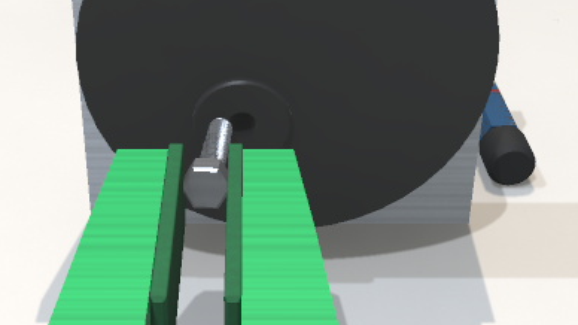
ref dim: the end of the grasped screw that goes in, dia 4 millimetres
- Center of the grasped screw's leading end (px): [220, 128]
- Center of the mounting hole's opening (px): [242, 124]
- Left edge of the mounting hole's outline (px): [227, 124]
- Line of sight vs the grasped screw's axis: 23°
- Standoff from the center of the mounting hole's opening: 1.4 mm
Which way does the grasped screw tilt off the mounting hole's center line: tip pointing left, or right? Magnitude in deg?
Right, 4°
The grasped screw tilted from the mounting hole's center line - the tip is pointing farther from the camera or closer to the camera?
Farther
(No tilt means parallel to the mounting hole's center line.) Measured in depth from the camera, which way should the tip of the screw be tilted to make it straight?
Toward the camera
